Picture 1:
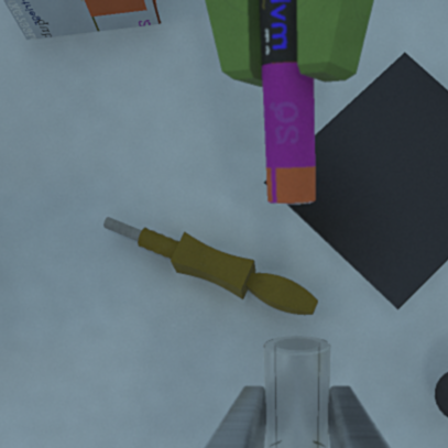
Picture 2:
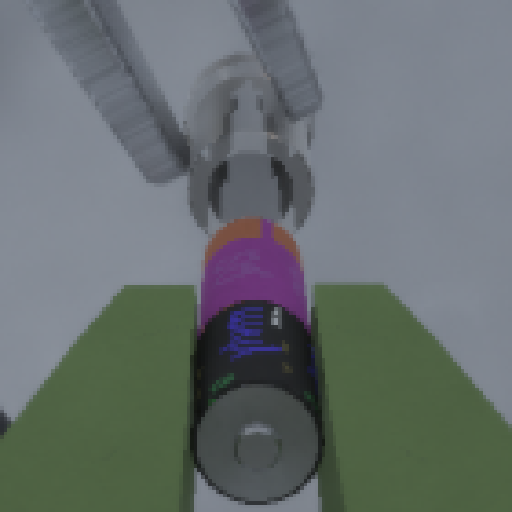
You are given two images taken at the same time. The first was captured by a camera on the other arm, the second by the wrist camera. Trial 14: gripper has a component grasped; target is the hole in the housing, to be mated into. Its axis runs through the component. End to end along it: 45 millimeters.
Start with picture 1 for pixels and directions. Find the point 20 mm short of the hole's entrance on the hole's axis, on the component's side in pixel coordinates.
[297, 260]
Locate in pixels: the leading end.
[291, 202]
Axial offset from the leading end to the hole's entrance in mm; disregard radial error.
32.8 mm
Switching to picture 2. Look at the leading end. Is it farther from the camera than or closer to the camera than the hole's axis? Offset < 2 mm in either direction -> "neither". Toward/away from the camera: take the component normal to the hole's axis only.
Closer
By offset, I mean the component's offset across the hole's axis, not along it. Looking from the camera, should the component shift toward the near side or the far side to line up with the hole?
Far side
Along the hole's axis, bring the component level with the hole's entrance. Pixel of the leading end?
[249, 169]
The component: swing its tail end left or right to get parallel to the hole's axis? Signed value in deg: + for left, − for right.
0
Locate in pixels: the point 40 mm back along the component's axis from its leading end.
[256, 421]
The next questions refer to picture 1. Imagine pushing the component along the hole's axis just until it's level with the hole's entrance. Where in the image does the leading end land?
[292, 347]
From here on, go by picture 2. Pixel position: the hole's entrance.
[250, 192]
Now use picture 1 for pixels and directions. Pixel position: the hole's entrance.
[297, 344]
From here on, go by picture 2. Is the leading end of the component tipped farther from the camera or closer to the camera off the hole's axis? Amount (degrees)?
Farther, 3°
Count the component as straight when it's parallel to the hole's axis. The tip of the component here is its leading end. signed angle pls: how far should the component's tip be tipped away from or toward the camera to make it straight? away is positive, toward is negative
-3°
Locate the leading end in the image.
[252, 264]
